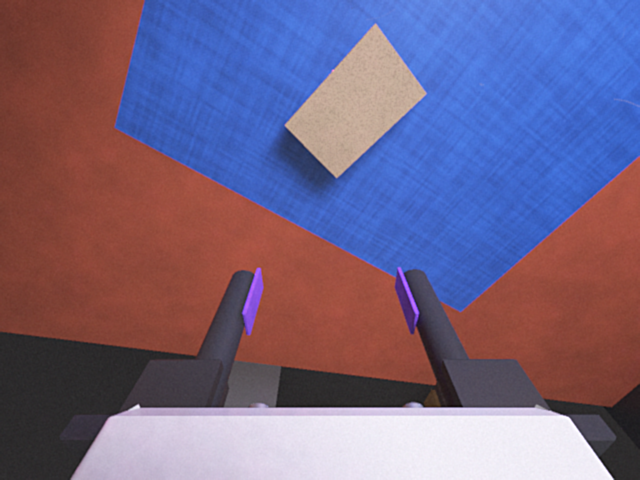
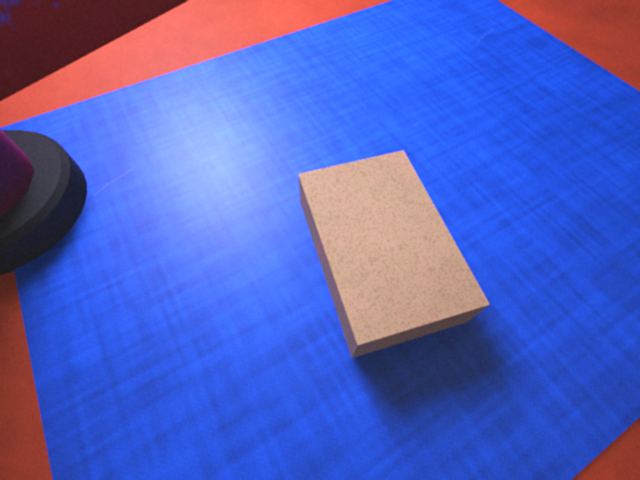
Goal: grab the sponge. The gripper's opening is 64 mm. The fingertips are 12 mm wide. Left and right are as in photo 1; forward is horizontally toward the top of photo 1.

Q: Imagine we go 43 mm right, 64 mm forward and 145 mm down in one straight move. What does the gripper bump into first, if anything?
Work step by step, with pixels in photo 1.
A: Path of the gripper's tip: (328, 277) to (380, 103)
Height above the table: 159 mm to 14 mm
After 152 mm, a finger hits the sponge at (335, 119).
Answer: The sponge
